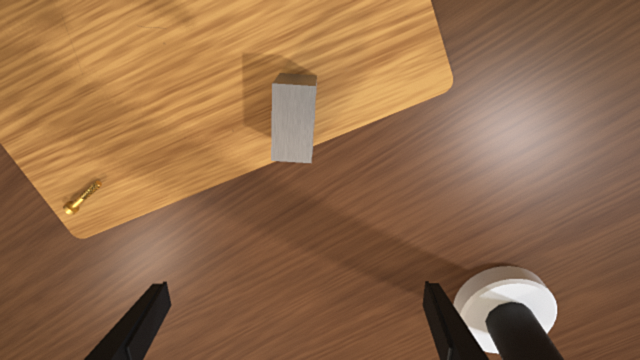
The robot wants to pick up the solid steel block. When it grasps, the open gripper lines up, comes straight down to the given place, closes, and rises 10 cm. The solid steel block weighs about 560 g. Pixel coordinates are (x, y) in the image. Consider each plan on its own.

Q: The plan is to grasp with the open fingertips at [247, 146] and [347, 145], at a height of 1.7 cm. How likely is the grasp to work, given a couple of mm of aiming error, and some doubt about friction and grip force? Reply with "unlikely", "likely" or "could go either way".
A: likely

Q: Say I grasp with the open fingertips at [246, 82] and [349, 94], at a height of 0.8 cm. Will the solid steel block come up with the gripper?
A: Yes.

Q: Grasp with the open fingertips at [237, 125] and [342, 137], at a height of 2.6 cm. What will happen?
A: It's held firmly, and lifts cleanly.
